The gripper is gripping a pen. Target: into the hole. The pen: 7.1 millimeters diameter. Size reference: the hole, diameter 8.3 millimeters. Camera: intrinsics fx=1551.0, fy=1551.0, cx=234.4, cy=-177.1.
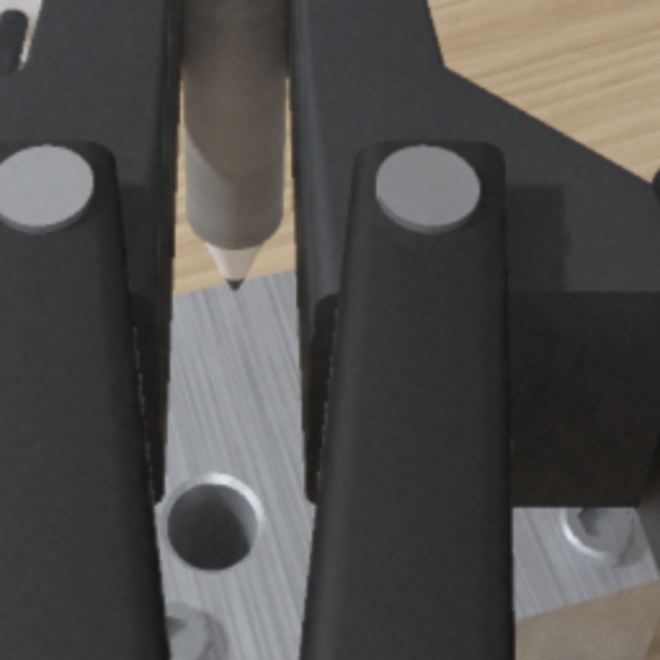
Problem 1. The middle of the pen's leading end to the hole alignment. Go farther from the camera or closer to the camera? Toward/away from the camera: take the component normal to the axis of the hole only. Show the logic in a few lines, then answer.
Leading end at (234, 287), hole at (212, 522)
Gap along the axis ≈ 37.5 mm
Pushed straight in, it lands at (226, 536)
Its miss has a component of 13.4 px closer to the camera
Scale that way ≈ 10.73 px/mm
Offset = 13.4 / 10.73 = 1.2 mm
Final answer: farther
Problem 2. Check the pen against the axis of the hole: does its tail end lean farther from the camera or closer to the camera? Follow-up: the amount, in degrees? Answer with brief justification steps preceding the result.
Leading end at (234, 287)
20 mm back along its center line: (234, 101)
If it were straight, that would be at (240, 109)
The difference has a component of 7.6 px farther from the camera
At about 11.2 px/mm, that's 7.6 / 11.2 = 0.7 mm
Its tail end leans asin(0.7 / 20) = 2° that way, so its leading end points closer to the camera
Final answer: 2 deg farther
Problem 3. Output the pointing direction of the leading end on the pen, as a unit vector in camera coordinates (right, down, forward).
[0.00, 0.81, 0.59]
